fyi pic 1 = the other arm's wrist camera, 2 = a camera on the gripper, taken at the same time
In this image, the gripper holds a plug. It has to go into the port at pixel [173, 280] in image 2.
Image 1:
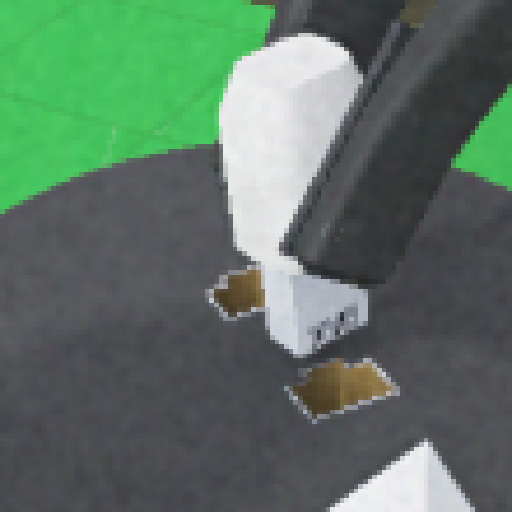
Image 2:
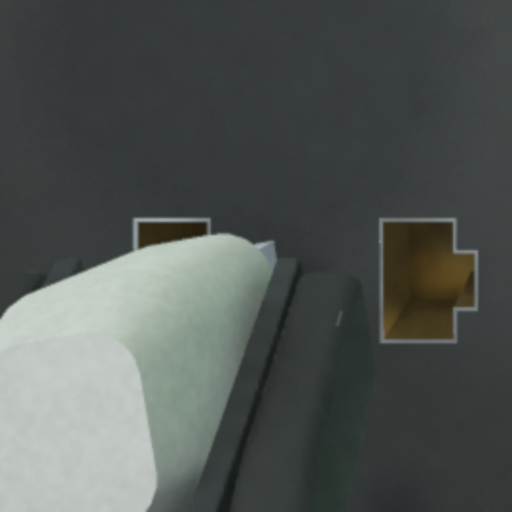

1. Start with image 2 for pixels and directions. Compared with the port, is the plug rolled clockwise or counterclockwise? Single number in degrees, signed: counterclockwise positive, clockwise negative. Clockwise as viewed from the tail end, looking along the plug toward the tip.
10

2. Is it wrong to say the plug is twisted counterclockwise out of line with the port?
No

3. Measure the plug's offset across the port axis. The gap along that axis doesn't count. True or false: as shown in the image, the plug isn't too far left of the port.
True

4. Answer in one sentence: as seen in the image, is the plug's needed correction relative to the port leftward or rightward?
Its needed correction is leftward.

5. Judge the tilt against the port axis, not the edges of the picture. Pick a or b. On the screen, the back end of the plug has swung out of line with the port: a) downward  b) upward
b

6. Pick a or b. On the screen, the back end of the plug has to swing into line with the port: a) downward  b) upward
a

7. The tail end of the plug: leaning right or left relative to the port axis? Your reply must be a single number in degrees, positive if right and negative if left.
2

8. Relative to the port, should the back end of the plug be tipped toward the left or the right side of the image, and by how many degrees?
Toward the left side, 2 degrees

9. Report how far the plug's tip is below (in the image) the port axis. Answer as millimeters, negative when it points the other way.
1.5

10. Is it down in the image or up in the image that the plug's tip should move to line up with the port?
up
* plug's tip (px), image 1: (319, 329)
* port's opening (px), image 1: (341, 390)
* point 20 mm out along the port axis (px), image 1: (341, 262)
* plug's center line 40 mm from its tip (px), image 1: (291, 62)
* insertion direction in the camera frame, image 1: [0.03, 0.82, 0.58]
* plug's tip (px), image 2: (251, 304)
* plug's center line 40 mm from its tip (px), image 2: (66, 437)
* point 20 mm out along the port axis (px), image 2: (80, 341)
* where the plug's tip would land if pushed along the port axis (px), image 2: (261, 295)
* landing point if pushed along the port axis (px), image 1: (319, 350)
